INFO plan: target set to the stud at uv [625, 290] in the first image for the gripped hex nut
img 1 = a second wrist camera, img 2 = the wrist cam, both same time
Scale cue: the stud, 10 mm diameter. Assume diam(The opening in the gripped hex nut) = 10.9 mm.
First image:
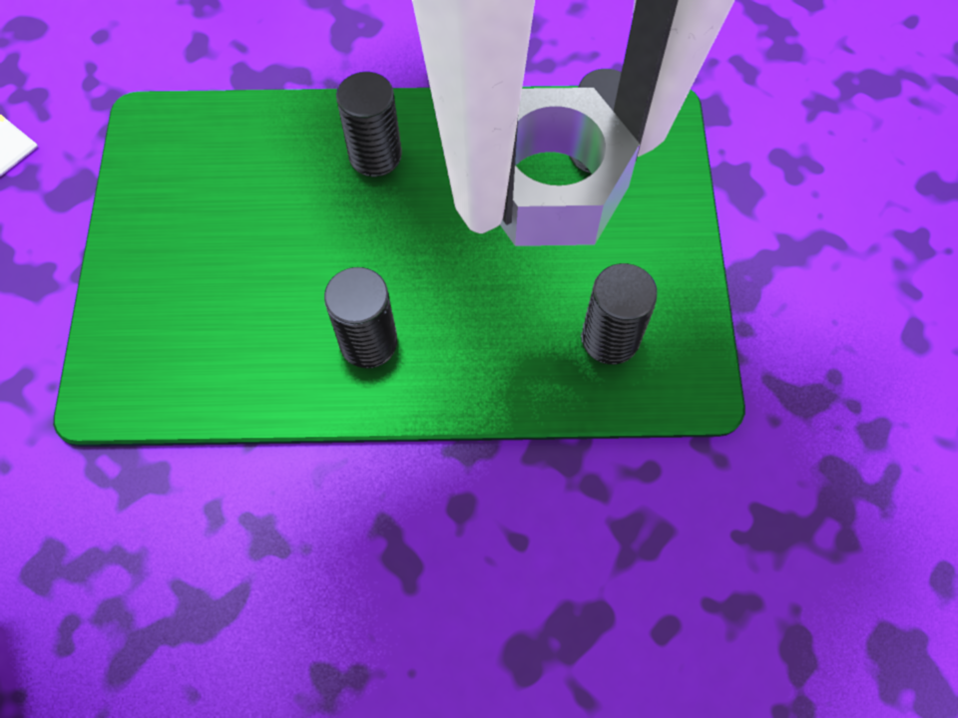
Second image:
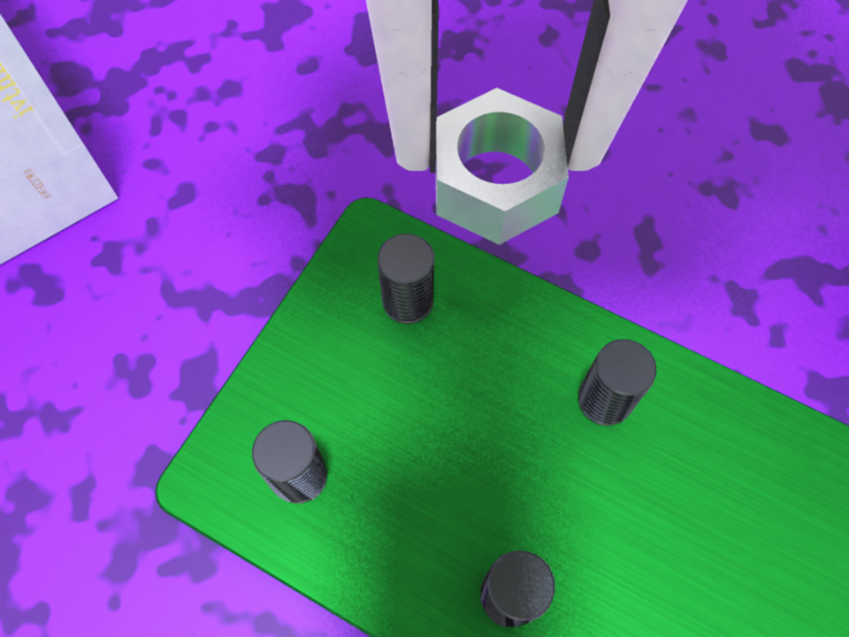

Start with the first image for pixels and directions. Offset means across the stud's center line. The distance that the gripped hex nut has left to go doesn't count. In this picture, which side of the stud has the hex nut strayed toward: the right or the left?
It has strayed toward the left.
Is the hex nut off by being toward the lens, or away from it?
Toward the lens, 5 mm.
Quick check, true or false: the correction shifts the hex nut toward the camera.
False
